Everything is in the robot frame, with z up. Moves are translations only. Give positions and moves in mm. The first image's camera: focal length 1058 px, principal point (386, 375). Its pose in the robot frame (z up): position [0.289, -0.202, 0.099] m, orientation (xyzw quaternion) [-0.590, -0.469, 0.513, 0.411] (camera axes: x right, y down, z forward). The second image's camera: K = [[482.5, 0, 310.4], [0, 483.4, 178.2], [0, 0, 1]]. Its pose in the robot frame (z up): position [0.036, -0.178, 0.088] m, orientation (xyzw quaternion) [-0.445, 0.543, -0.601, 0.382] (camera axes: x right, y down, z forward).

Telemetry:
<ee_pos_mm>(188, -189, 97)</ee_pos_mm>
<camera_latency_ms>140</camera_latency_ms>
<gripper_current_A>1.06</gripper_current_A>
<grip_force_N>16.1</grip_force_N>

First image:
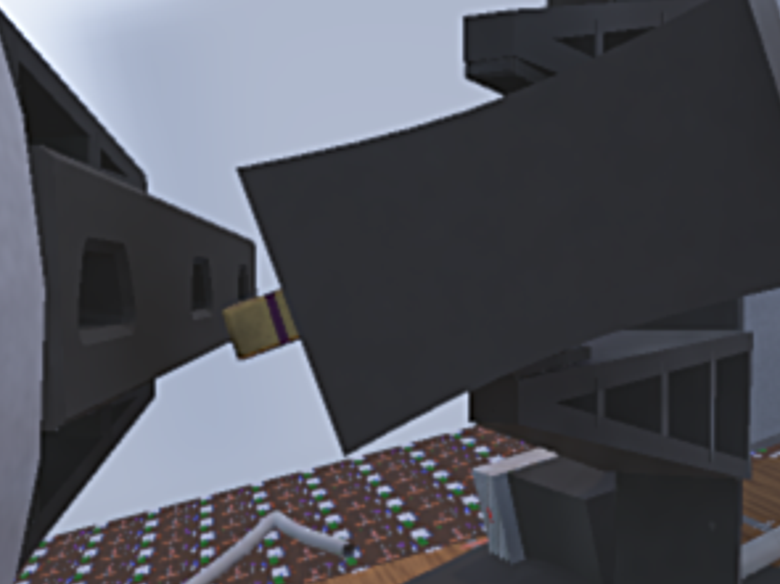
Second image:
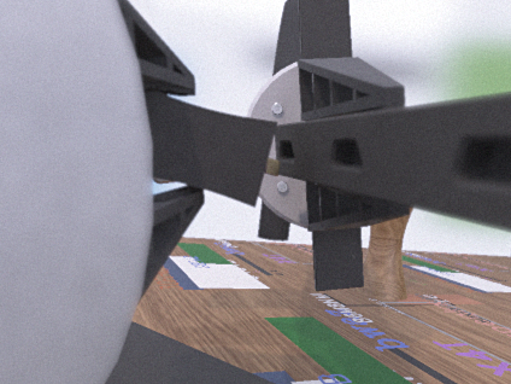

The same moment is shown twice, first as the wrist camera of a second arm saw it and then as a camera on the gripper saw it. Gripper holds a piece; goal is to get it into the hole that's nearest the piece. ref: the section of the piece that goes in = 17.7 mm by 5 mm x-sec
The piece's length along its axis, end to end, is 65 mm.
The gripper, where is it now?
(188, -189, 97)
